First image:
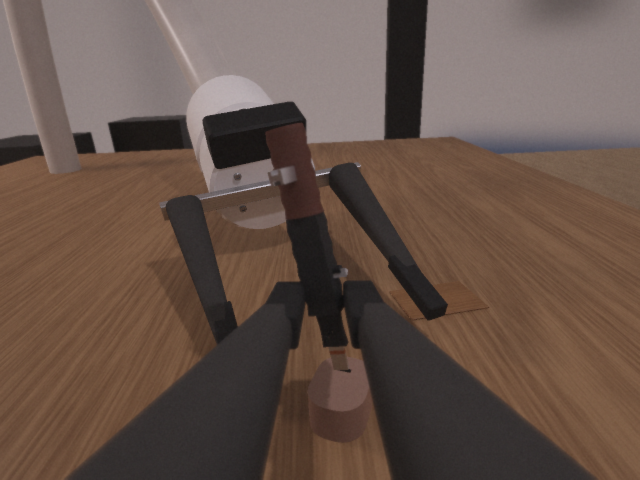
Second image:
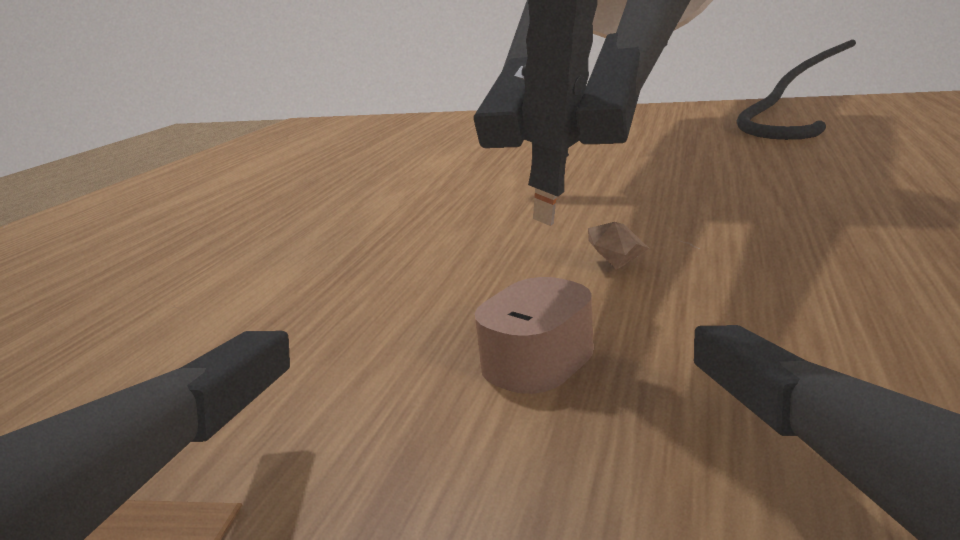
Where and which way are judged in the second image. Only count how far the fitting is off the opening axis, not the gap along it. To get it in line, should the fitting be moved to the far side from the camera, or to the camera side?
To the camera side, 17 mm.
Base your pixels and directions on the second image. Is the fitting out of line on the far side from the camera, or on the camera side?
On the far side from the camera, 17 mm.
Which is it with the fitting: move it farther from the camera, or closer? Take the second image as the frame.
Move it closer to the camera, 17 mm.
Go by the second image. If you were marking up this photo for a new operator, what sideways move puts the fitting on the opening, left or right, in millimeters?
Left, 7 mm
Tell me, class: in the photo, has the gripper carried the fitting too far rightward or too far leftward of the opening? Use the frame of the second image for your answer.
It has carried it too far rightward.
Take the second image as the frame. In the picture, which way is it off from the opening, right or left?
right
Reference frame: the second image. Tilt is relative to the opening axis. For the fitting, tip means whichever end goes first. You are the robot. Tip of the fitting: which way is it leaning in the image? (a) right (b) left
b
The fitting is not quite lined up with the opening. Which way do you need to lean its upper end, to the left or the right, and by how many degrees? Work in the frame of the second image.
To the left, 7°
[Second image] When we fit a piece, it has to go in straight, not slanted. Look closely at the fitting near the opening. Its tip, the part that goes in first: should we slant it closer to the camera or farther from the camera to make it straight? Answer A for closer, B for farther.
A
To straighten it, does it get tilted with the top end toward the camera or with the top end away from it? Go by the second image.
Top away
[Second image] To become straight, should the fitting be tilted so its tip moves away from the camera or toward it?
It should be tilted so its tip moves toward the camera.
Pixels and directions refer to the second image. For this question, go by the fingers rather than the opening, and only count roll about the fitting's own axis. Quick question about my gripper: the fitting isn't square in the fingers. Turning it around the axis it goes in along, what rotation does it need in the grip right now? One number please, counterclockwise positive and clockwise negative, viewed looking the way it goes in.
19°
